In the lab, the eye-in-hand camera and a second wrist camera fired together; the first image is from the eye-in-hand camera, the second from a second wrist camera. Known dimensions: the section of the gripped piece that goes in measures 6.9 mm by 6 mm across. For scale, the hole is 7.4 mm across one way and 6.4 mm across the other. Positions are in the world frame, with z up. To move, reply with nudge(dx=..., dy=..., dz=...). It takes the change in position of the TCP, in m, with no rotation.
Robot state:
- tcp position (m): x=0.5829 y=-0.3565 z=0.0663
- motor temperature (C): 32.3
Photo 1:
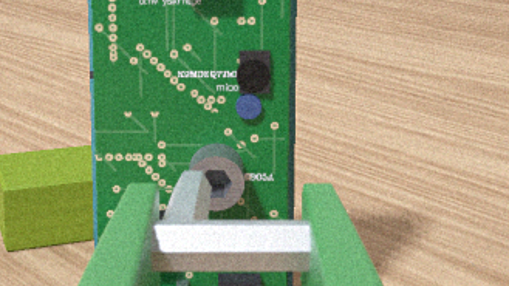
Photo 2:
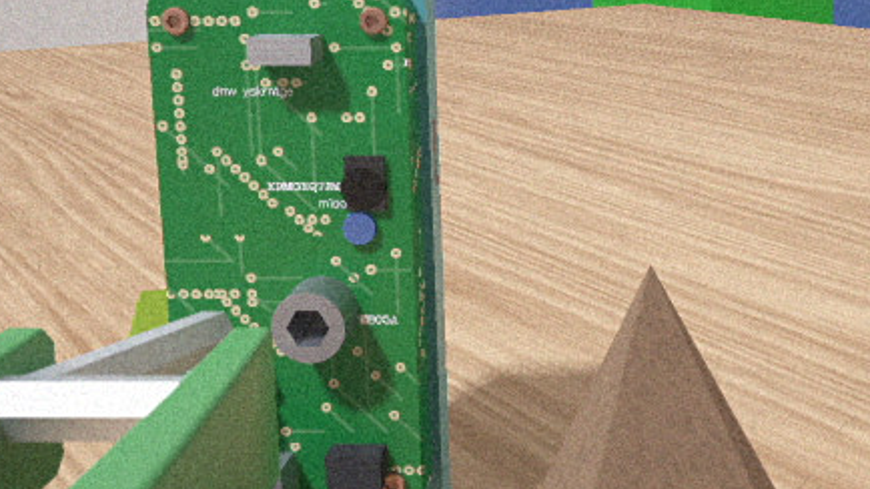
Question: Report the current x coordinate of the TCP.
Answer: 0.5829 m

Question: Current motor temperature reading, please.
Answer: 32.3 C
